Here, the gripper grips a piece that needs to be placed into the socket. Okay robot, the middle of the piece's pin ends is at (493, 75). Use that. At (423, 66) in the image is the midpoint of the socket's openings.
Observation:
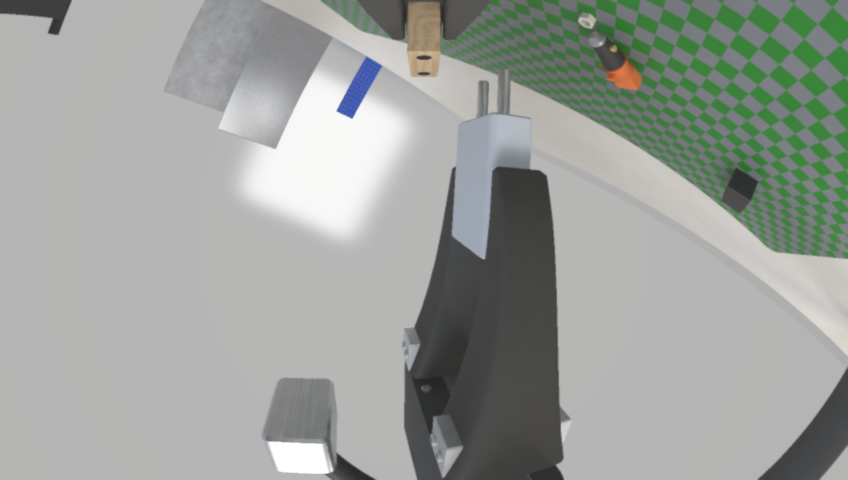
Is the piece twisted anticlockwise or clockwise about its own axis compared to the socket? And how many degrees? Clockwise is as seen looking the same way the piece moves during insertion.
clockwise, 12 degrees
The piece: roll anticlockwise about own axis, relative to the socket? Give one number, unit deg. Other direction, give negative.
-12
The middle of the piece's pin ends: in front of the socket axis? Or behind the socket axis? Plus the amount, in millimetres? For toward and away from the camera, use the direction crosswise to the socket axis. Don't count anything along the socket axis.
behind, 8 mm
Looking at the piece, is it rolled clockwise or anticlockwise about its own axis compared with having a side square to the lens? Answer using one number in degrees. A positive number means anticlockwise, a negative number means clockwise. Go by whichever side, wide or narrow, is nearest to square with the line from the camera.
-23
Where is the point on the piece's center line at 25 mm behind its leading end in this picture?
(490, 141)
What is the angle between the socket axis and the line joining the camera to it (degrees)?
72 degrees
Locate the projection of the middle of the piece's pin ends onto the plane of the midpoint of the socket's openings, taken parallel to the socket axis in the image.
(493, 72)
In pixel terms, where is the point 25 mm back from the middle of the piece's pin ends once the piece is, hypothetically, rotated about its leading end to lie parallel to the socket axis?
(493, 141)
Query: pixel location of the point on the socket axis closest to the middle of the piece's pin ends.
(423, 69)
